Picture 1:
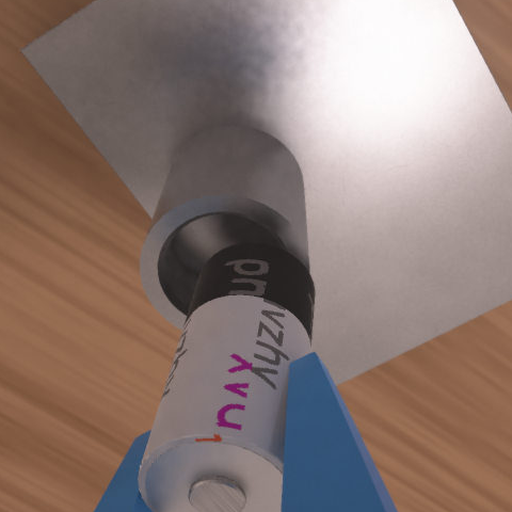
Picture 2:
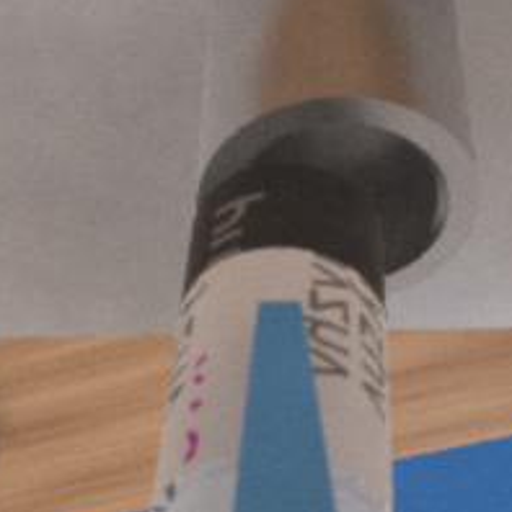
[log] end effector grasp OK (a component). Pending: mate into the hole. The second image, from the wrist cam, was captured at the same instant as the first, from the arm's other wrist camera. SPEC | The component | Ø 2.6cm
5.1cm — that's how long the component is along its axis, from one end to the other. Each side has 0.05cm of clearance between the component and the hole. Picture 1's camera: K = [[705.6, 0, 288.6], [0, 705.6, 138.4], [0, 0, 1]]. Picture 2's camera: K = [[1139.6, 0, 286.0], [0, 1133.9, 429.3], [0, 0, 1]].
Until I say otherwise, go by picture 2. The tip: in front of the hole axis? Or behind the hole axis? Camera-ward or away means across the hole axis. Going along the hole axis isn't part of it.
behind
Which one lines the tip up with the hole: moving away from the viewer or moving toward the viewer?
toward
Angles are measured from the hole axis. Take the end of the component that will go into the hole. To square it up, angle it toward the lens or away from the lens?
Toward the lens
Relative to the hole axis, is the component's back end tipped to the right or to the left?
left
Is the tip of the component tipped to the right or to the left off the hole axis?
right
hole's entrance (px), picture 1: (224, 271)
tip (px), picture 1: (256, 289)
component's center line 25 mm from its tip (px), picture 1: (240, 374)
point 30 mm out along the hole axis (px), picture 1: (212, 361)
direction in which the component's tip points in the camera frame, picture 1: [0.08, -0.45, 0.89]
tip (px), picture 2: (287, 242)
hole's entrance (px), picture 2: (337, 210)
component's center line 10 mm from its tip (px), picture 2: (284, 290)
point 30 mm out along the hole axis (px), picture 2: (344, 389)
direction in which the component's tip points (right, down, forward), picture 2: [0.03, -0.74, 0.67]
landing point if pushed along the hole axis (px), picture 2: (287, 233)
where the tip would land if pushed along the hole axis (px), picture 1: (256, 285)
